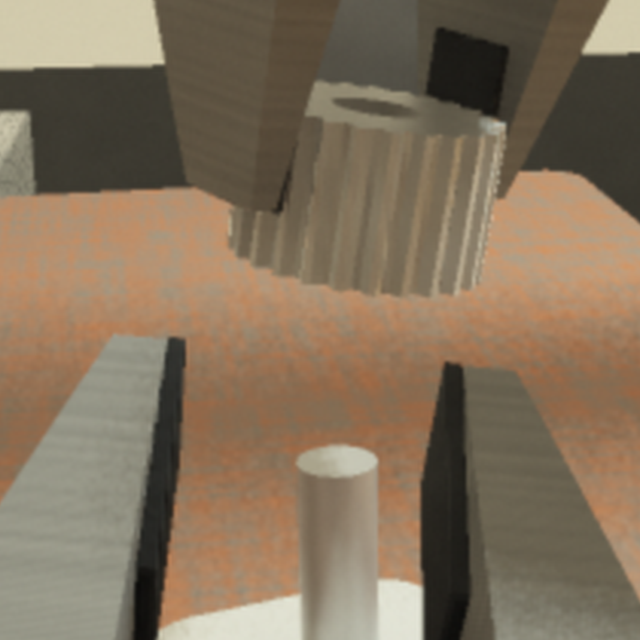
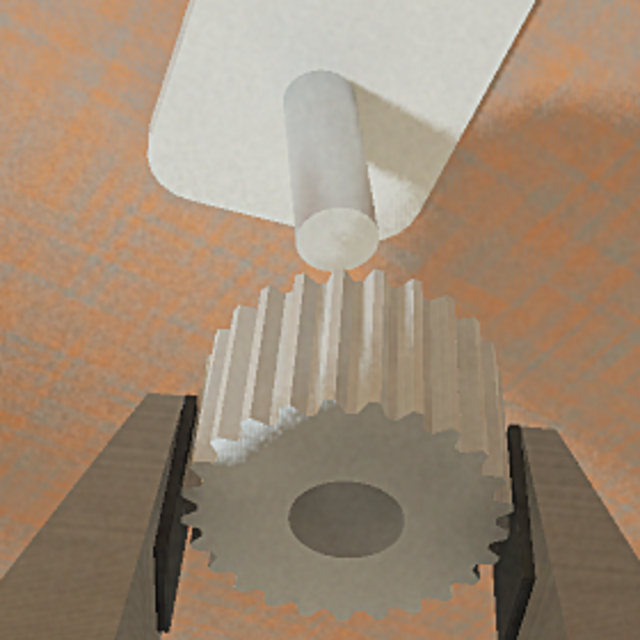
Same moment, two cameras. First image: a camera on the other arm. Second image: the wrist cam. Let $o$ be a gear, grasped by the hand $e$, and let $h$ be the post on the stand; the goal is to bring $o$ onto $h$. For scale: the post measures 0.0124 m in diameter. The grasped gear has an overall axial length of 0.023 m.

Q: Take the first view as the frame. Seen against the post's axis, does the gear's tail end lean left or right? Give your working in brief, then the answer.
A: Leading end at [353, 259]
20 mm back along its center line: [374, 125]
If it were straight, that would be at [351, 124]
The difference has a component of 22.3 px right
At about 6.98 px/mm, that's 22.3 / 6.98 = 3.2 mm
Its tail end leans asin(3.2 / 20) = 9° that way, so its leading end points left
Answer: Right
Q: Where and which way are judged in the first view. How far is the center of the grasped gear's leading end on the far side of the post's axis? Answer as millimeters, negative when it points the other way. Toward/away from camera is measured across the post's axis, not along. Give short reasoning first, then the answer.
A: The first view: leading end at [353, 259], post at [336, 461]
The second view: leading end at [353, 386], post at [337, 240]
Let g be the gap along the axis, d the offset away from the first view's camera, and s the offset to the right in the first view
s ≈ 3.0 mm
In the first view it looks 29.3 mm out along the axis: 0.92 g + 0.38 d = 29.3
In the second view it looks -0.4 mm across the axis (right is positive): -0.77 d - 0.64 s = -0.4
Solving: g = 32.7 mm, d = -2.0 mm
Answer: -2.0
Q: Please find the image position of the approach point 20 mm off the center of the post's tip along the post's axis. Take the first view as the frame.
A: [334, 336]
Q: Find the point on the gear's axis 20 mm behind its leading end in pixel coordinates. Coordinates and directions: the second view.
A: [347, 504]
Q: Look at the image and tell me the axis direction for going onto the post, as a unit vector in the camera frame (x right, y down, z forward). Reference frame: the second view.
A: [-0.11, -0.74, 0.66]
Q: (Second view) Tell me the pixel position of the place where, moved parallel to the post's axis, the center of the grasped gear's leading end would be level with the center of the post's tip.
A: [332, 222]
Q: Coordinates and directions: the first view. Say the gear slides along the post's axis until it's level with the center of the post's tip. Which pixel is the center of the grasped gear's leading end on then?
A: [356, 465]
